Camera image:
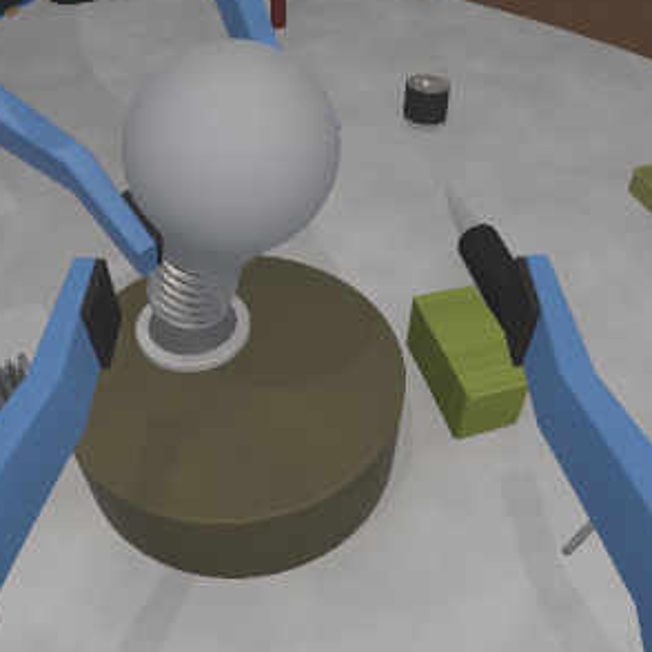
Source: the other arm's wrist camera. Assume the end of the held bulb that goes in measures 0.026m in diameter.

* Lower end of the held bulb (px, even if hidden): [188, 296]
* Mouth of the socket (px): [192, 322]
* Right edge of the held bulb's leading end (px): [226, 297]
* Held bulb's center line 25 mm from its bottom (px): [204, 239]
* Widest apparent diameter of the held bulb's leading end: 79 px
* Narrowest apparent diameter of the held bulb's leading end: 61 px
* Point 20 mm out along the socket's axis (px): [184, 272]
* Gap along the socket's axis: 10.4 mm
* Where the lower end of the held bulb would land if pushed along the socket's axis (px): [191, 321]
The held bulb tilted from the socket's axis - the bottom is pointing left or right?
Left
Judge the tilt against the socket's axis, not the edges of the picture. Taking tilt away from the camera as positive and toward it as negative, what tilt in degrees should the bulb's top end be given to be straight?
+11°
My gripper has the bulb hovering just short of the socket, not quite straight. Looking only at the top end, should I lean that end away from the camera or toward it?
Away from the camera.
